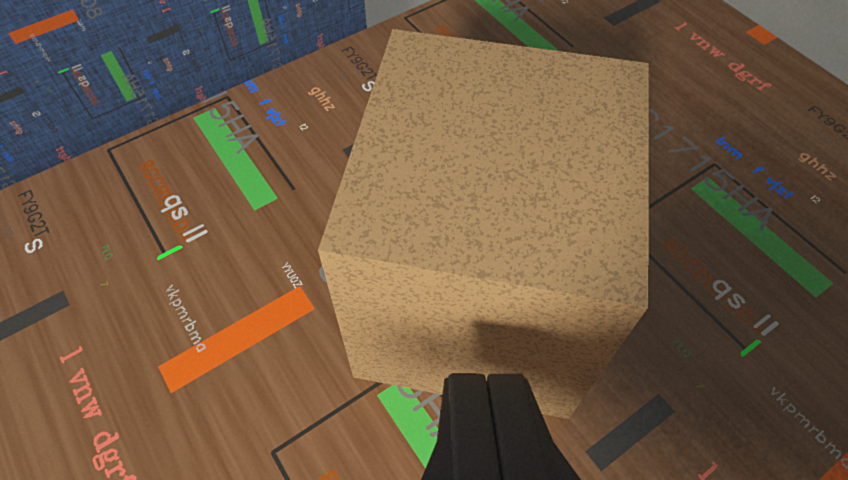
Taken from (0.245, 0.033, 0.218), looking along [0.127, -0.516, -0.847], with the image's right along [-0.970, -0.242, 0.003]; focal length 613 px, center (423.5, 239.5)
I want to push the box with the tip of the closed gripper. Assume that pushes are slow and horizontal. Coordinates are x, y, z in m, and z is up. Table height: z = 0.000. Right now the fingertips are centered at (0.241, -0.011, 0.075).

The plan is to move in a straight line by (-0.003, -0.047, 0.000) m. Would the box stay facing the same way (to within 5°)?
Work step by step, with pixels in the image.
The push goes from (483, 417) to (527, 251).
In the image, it goes mostly up.
The center of mass is at (486, 236). Projected to the push's height, it's at (494, 182).
The push's line passes right of the center of mass.
Pushing up, right of the center of mass, turns it counterclockwise.
Answer: No.

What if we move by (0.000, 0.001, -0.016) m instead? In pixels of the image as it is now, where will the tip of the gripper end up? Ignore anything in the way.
(479, 438)

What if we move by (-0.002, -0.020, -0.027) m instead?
(496, 377)

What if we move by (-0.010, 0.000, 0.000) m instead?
(525, 427)

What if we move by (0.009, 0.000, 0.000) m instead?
(447, 408)

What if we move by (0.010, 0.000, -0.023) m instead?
(439, 433)
